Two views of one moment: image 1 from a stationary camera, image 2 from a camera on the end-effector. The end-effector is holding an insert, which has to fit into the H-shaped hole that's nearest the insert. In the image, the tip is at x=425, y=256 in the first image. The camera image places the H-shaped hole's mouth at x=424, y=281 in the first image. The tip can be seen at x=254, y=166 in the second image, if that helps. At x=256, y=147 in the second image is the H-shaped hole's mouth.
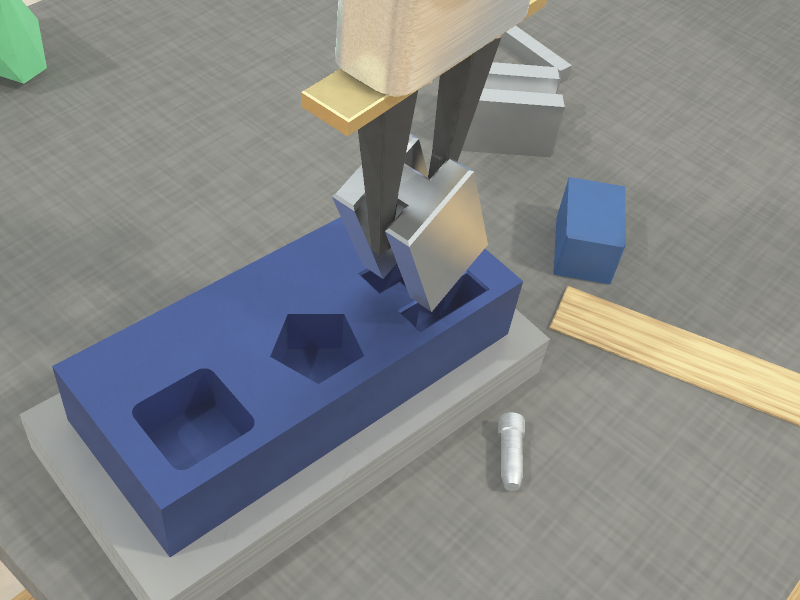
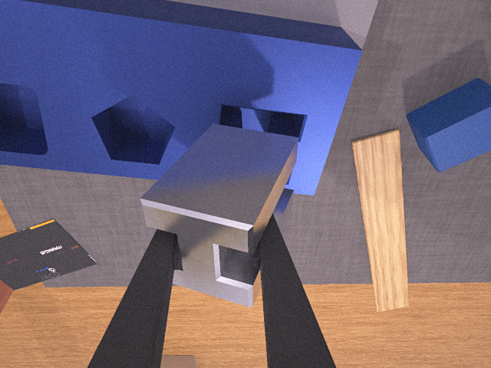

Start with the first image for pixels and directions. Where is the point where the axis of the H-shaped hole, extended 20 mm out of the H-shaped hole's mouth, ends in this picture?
x=429, y=247
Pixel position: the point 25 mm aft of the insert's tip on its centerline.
x=415, y=225
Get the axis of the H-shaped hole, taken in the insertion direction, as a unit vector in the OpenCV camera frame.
[-0.10, 0.65, 0.75]
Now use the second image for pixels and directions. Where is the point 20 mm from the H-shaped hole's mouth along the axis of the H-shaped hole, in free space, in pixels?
x=259, y=172
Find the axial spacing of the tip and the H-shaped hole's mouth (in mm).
15.9
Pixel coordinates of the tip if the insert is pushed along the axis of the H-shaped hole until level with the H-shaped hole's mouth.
x=253, y=147
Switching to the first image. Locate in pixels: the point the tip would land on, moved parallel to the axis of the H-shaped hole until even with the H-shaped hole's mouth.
x=420, y=283
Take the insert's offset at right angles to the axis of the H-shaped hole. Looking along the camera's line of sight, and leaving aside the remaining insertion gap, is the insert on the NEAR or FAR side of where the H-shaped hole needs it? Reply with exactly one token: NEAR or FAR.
NEAR
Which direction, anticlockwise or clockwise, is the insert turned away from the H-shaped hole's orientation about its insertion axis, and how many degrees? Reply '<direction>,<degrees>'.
anticlockwise,9
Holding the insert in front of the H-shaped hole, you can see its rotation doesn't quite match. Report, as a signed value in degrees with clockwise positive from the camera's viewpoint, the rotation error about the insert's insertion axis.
-9 degrees
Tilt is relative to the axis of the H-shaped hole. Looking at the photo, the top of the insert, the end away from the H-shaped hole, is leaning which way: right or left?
left
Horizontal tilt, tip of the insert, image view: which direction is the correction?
Left
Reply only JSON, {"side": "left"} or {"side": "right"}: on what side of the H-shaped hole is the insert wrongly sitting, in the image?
{"side": "left"}
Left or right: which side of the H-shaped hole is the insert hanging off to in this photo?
left
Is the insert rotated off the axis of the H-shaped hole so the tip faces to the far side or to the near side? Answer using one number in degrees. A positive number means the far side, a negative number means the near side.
18
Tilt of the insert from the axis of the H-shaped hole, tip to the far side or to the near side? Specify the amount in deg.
18° to the far side
